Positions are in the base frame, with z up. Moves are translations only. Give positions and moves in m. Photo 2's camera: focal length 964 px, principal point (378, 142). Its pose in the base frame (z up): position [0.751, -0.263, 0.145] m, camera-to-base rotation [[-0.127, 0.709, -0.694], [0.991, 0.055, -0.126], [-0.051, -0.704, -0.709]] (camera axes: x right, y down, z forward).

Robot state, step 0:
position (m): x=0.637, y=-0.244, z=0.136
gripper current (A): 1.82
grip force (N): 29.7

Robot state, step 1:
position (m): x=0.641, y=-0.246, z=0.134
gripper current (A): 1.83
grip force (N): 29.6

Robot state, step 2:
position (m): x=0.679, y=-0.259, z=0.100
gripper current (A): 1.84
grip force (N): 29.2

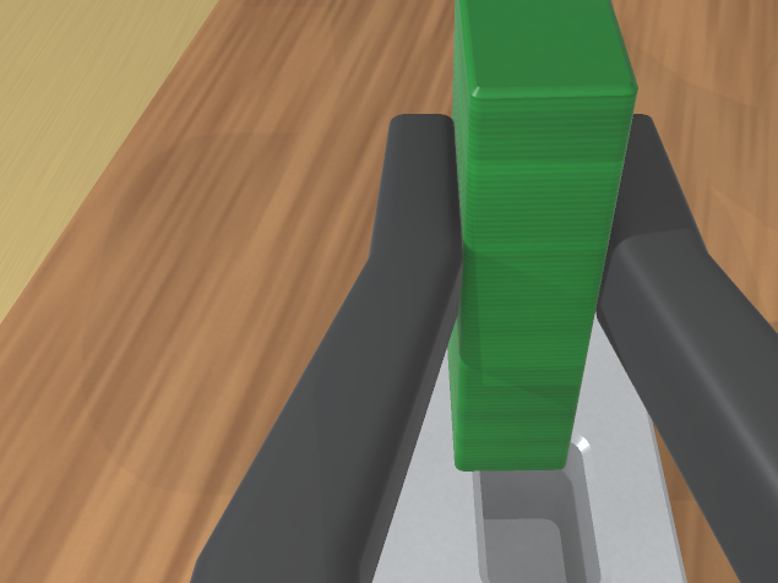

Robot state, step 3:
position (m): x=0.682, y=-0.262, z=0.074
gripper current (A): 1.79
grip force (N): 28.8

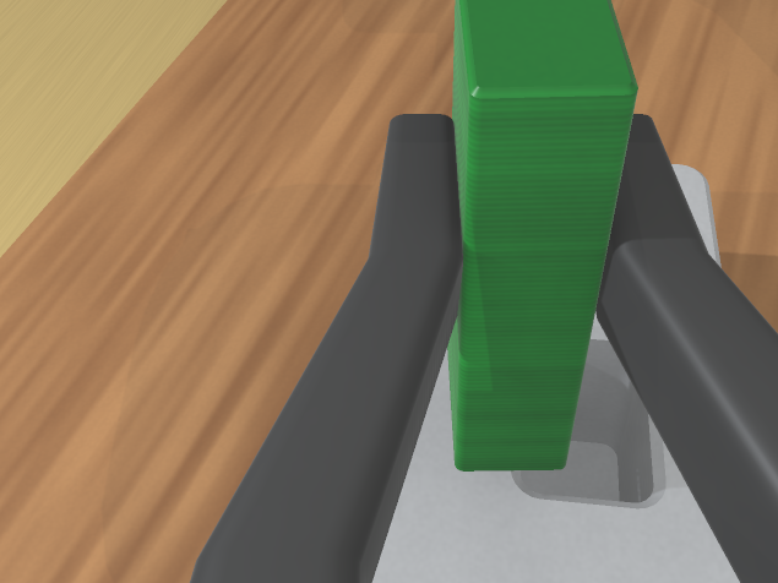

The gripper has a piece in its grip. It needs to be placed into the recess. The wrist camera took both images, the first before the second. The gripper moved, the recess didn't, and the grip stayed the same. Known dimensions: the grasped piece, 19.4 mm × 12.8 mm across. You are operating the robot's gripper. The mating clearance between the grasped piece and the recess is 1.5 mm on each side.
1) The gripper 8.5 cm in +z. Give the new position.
x=0.682, y=-0.262, z=0.159
